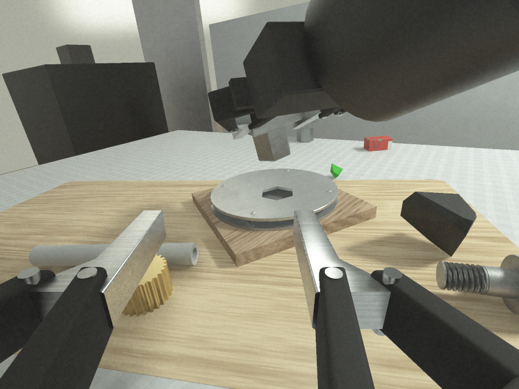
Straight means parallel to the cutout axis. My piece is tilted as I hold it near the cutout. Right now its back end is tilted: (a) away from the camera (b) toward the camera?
b
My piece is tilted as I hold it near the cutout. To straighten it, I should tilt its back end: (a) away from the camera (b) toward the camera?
a
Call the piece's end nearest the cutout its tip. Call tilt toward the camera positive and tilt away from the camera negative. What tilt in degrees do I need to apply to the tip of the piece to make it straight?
+5°
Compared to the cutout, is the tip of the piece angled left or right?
Right.
